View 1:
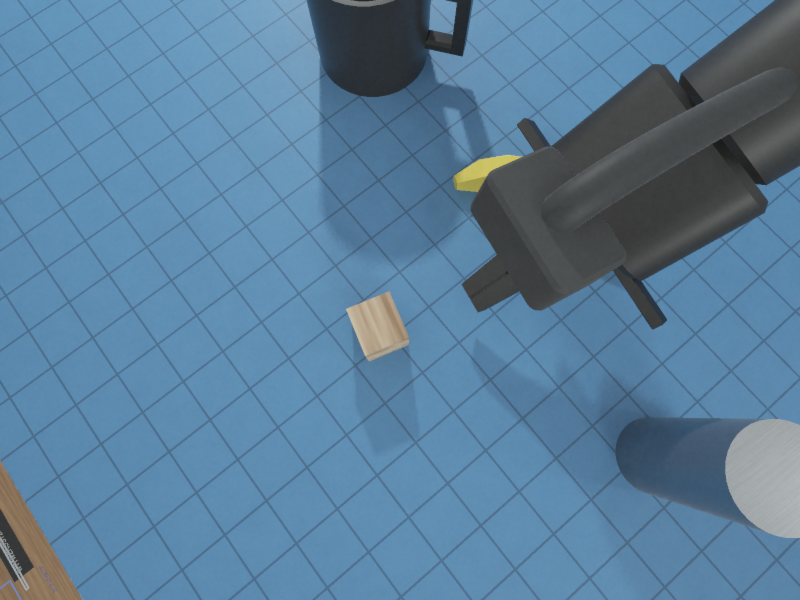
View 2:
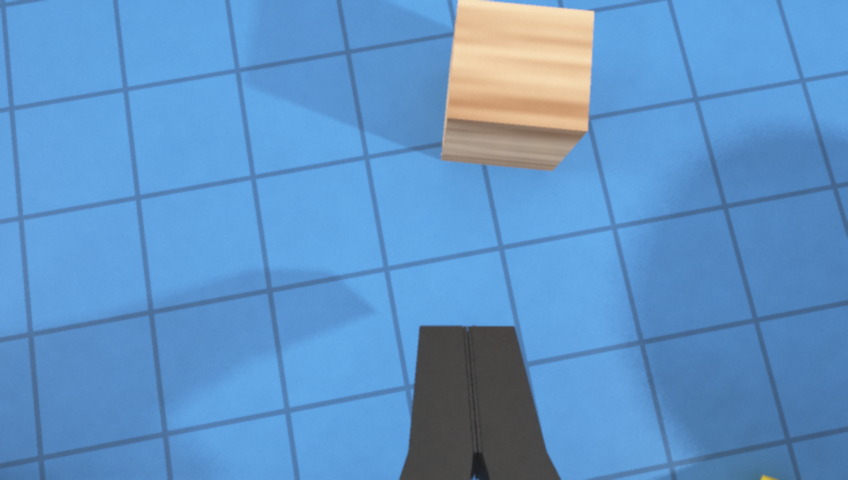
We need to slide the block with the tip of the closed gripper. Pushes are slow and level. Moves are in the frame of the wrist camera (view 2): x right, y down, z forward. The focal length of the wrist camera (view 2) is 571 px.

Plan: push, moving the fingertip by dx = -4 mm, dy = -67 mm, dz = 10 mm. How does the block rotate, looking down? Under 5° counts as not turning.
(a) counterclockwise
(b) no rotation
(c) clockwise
c

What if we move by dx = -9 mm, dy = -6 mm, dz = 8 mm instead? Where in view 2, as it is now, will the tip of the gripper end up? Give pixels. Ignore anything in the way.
(426, 311)

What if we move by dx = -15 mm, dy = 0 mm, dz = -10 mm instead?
(395, 349)
